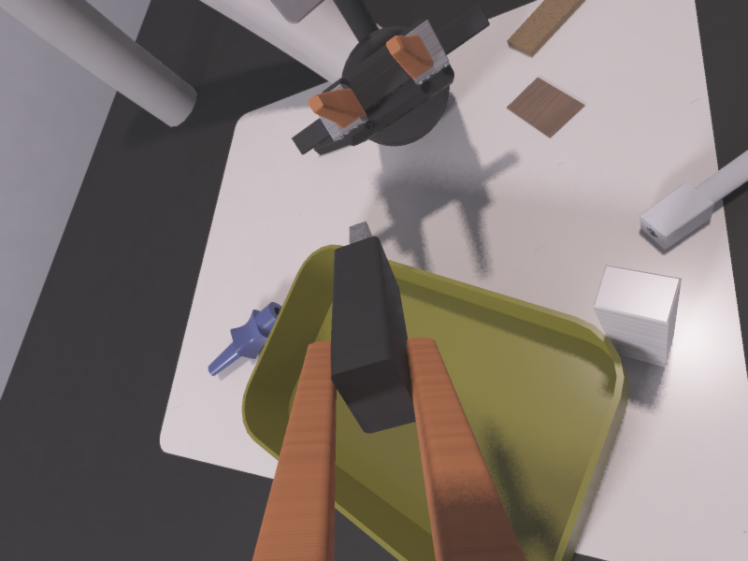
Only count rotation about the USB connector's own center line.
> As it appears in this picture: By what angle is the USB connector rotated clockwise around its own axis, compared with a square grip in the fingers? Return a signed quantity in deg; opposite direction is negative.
-19
